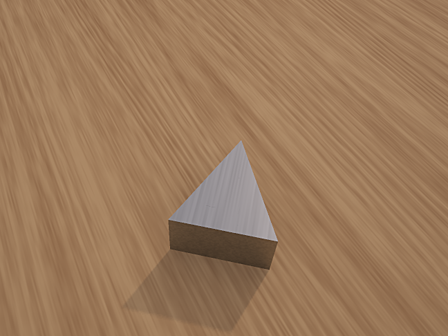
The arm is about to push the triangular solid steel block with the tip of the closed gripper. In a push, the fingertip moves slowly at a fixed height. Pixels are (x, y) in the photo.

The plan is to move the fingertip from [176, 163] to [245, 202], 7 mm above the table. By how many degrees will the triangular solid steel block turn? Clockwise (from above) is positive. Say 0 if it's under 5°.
57
